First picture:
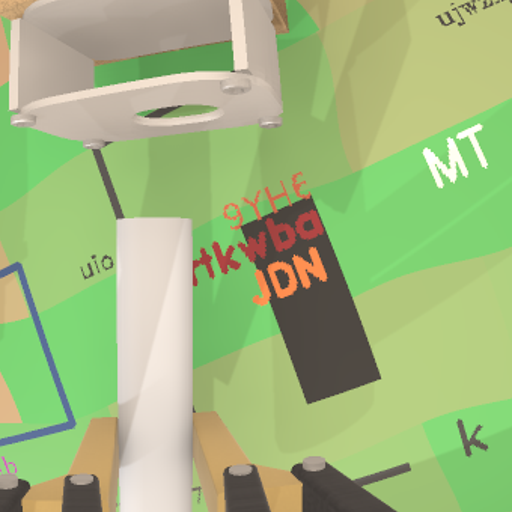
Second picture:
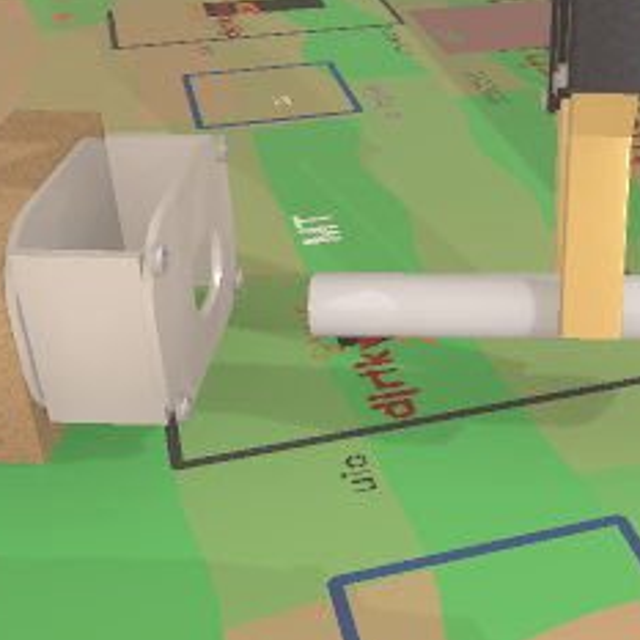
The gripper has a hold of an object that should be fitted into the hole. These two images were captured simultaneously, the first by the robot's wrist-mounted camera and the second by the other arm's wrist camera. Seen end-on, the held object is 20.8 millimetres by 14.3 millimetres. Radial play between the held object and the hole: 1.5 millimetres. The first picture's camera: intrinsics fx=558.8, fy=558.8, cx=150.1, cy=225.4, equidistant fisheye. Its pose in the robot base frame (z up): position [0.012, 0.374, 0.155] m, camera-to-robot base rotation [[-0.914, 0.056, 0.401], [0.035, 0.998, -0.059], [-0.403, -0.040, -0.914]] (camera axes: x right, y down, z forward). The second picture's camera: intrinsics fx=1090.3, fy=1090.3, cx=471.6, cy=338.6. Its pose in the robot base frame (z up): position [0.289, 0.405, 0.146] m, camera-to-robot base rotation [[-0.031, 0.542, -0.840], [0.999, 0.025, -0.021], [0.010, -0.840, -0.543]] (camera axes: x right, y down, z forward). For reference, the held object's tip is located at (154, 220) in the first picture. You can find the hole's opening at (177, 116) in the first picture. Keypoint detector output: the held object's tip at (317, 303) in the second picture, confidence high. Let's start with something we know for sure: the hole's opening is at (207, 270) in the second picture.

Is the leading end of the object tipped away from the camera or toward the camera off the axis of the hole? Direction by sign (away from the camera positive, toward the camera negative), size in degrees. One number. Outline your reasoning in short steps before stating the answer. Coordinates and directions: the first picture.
If it were straight, the object would be seen about 86° from end-on
It's seen about 85° from end-on
Its back end leans 86 - 85 = 1° toward the camera, so its leading end points away from the camera
Final answer: 1
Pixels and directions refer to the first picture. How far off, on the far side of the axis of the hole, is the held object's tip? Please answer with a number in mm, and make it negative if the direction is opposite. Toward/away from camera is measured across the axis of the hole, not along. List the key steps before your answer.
The first picture: leading end at (154, 220), hole at (177, 116)
The second picture: leading end at (317, 303), hole at (207, 270)
Let g be the gap along the axis, d the offset away from the first picture's camera, and s the offset to the right in the first picture
s ≈ -7.3 mm
In the first picture it looks 28.0 mm out along the axis: 0.97 g + 0.25 d + 0.01 s = 28.0
In the second picture it looks 7.0 mm across the axis (down is positive): 0.99 d - 0.13 s = 7.0
Solving: g = 27.4 mm, d = 6.1 mm
Final answer: 6.1
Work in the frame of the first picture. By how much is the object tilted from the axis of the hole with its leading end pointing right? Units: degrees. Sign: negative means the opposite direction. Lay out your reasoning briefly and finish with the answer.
Leading end at (154, 220)
50 mm back along its center line: (155, 401)
If it were straight, that would be at (160, 400)
The difference has a component of 5.0 px left
At about 3.62 px/mm, that's 5.0 / 3.62 = 1.4 mm
Its back end leans asin(1.4 / 50) = 2° that way, so its leading end points right
Final answer: 2
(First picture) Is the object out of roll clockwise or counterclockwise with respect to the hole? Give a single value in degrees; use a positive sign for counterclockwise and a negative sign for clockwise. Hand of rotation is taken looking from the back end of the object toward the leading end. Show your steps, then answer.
Across its leading end, its midline runs from (116, 220) to (191, 219)
Matched to the hole, that would run from (120, 221) to (189, 218)
So it's rolled about 25° clockwise
Final answer: -25
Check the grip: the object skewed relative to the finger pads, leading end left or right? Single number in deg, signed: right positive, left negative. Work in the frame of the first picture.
2
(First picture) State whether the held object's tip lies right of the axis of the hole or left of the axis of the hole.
Left
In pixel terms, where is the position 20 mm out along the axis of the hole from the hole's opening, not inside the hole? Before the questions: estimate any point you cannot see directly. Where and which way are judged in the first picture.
(180, 189)
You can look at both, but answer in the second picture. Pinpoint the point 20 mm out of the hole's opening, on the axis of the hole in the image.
(291, 272)
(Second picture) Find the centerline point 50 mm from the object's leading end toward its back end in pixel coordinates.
(532, 305)
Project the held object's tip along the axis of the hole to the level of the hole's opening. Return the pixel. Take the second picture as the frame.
(200, 300)
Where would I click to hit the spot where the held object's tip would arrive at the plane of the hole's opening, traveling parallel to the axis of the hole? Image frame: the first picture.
(150, 122)
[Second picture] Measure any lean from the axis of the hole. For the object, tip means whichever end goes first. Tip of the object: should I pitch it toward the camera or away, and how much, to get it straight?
Toward, 2°
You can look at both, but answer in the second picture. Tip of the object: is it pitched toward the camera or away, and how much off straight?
Away, 2°
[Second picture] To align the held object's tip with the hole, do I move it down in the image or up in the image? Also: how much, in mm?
Up, 7.1 mm
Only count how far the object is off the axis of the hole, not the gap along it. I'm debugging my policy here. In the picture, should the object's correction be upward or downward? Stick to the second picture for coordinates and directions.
Upward
